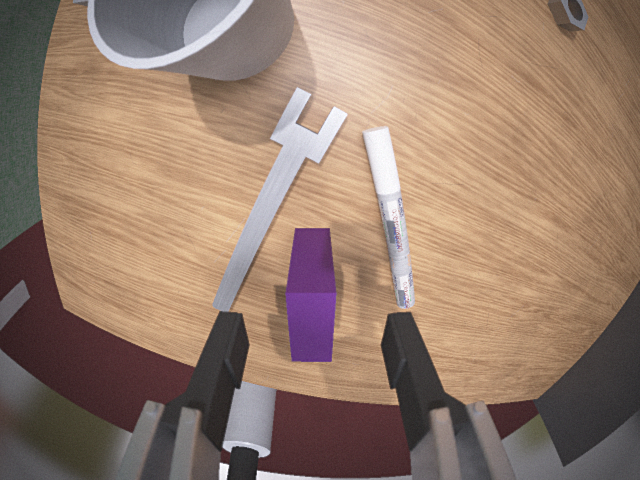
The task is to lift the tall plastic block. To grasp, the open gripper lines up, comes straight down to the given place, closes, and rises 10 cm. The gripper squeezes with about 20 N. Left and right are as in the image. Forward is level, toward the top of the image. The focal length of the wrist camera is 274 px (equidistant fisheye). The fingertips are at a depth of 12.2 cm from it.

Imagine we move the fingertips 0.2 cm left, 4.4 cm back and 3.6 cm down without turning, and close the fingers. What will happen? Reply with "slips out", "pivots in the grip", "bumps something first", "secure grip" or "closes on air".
secure grip

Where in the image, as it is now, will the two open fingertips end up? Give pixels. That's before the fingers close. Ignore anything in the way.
(264, 335) and (361, 335)
